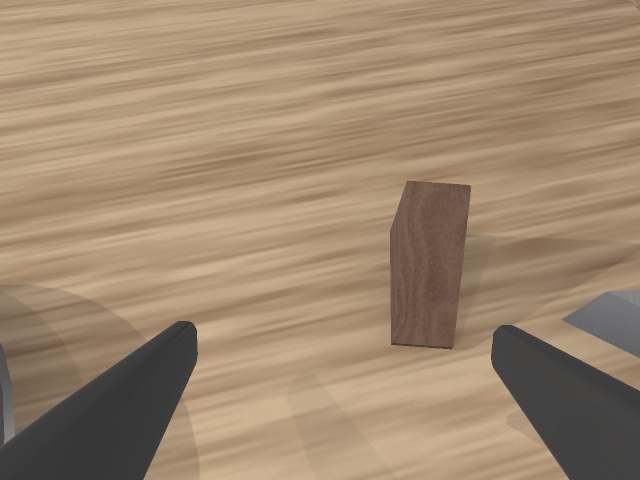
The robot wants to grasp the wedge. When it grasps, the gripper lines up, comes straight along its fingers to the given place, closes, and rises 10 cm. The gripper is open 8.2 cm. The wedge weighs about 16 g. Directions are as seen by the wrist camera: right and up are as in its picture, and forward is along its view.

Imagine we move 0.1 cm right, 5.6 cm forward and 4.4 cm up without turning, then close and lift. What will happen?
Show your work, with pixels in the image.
Open fingertips: (238, 202) and (439, 206)
Their height above the table: 2.3 cm
Way in: a finger hits the wedge at (459, 223).
Answer: A finger hits the wedge on the way in.

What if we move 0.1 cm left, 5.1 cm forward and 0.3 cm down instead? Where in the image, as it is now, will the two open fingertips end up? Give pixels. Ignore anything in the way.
(232, 320) and (439, 323)

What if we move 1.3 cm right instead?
(242, 342) and (536, 345)
